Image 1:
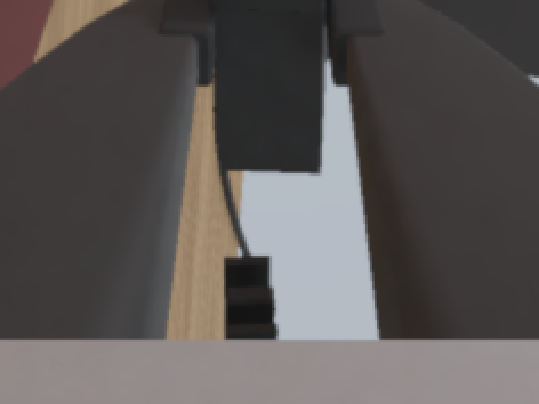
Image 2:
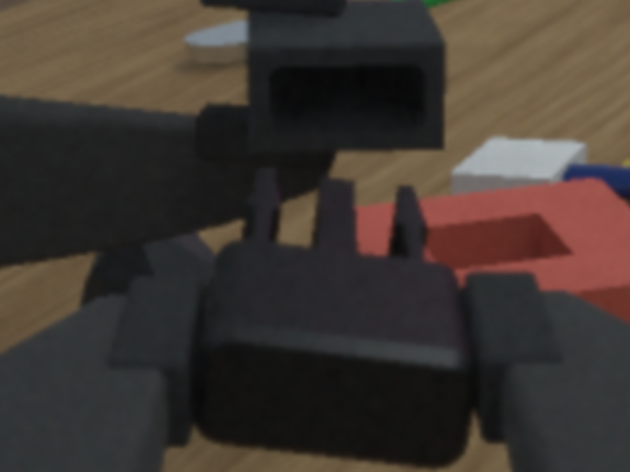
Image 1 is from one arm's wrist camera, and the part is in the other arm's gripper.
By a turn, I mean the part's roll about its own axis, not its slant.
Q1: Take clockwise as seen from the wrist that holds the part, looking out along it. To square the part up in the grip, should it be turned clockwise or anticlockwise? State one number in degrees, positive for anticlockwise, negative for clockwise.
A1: 8
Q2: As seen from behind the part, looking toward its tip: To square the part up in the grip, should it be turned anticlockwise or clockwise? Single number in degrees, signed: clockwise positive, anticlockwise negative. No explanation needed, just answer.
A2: -8
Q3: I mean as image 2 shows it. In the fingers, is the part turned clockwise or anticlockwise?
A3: clockwise
